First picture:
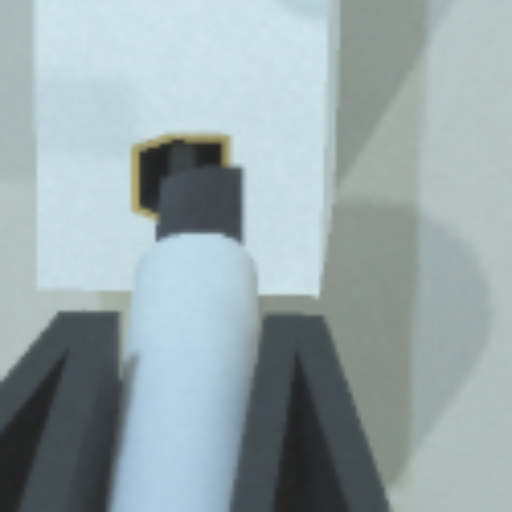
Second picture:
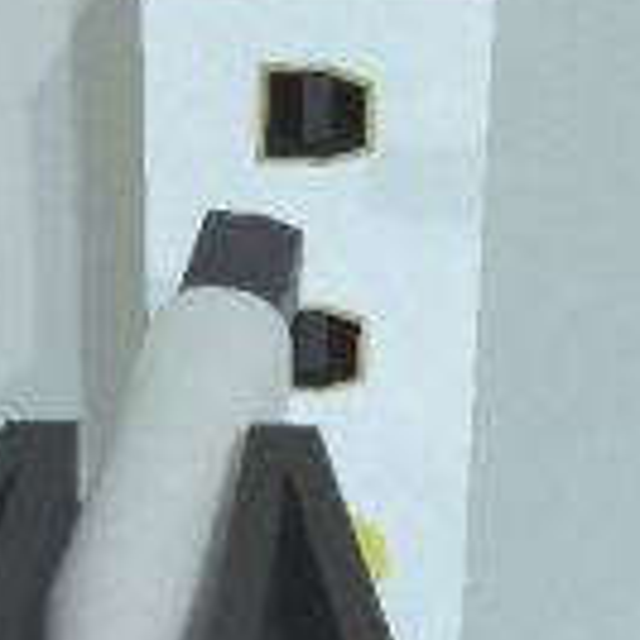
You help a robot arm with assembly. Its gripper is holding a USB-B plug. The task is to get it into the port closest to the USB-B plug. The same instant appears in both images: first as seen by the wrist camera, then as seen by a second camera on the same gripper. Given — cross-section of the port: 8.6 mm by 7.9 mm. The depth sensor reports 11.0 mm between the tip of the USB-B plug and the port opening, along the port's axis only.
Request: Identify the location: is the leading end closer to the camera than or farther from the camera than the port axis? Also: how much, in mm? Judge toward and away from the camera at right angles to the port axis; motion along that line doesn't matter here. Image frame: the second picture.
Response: 5 mm farther
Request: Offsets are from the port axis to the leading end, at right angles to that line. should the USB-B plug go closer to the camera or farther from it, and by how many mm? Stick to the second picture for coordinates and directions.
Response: closer to the camera, 5 mm
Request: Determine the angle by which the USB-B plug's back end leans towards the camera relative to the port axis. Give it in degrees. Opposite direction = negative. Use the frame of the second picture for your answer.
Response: 4
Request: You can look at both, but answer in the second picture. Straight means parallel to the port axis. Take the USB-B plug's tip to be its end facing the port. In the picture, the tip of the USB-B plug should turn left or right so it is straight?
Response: left
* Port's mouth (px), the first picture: [180, 180]
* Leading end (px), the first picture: [203, 202]
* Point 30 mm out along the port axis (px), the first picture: [126, 382]
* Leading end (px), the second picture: [255, 255]
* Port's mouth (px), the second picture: [315, 115]
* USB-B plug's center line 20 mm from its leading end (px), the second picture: [197, 433]
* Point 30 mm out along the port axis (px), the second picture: [277, 392]
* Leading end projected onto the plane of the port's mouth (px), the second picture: [270, 161]
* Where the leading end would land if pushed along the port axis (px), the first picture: [219, 137]
